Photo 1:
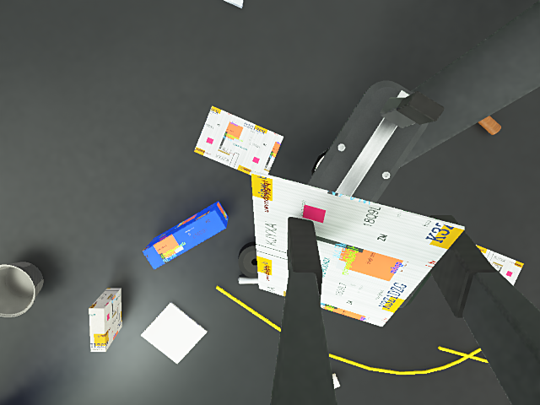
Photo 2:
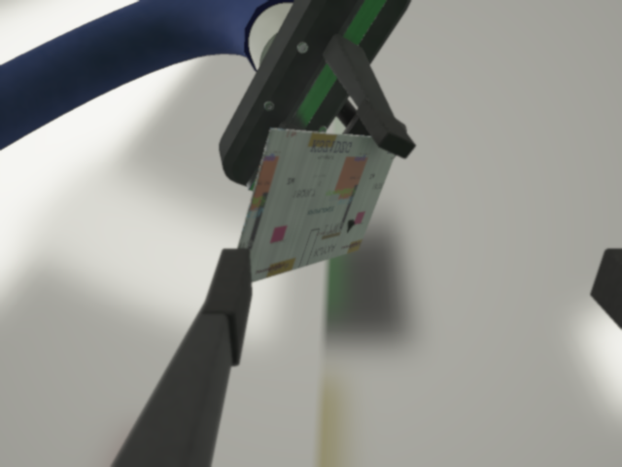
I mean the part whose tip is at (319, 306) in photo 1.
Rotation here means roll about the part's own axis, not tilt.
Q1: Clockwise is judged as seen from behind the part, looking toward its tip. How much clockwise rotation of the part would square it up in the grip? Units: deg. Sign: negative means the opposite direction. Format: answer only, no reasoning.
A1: -18
